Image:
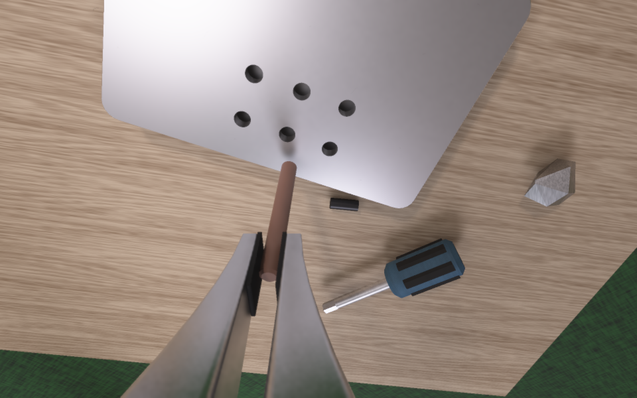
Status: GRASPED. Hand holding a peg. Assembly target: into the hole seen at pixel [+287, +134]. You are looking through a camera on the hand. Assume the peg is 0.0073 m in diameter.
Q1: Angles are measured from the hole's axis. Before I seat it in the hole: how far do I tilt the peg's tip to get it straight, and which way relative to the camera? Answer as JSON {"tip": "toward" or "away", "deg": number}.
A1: {"tip": "away", "deg": 8}
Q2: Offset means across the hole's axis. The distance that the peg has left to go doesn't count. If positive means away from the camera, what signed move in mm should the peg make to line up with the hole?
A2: -13.6 mm
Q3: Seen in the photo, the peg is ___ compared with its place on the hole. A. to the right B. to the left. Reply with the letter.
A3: A
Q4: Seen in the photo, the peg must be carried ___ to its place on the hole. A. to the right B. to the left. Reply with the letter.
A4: B
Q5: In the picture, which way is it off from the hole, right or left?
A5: right
